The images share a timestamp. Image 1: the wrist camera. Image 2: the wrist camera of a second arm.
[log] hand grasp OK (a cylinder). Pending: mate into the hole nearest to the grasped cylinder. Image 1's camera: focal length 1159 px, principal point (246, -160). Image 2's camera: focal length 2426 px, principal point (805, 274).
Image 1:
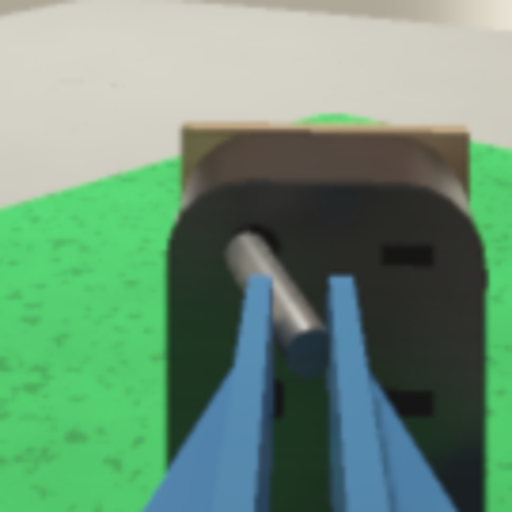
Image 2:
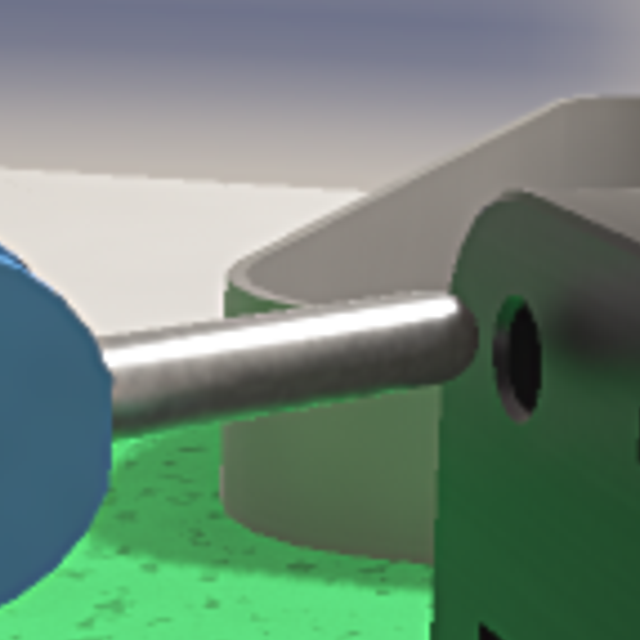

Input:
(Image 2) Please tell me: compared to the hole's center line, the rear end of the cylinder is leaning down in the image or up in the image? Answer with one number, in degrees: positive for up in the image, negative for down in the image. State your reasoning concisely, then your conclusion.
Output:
Leading end at (467, 331)
20 mm back along its center line: (182, 377)
If it were straight, that would be at (136, 347)
The difference has a component of 32.4 px down in the image
At about 17.9 px/mm, that's 32.4 / 17.9 = 1.8 mm
Its rear end leans asin(1.8 / 20) = 5° that way, so its leading end points up in the image
Answer: -5
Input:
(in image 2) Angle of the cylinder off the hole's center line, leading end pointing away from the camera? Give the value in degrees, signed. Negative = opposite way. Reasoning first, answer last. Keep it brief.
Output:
If it were straight, the cylinder would be seen about 69° from end-on
It's seen about 52° from end-on
Its rear end leans 69 - 52 = 17° toward the camera, so its leading end points away from the camera
Answer: 17
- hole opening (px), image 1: (255, 251)
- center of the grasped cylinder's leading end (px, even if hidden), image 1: (241, 248)
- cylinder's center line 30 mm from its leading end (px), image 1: (306, 345)
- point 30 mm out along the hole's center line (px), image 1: (241, 347)
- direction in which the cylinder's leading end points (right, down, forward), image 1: [-0.25, -0.03, 0.97]
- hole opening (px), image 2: (516, 358)
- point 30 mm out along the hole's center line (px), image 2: (7, 386)
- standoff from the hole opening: 2.6 mm
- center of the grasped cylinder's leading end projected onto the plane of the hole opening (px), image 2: (507, 329)
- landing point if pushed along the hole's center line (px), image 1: (243, 241)
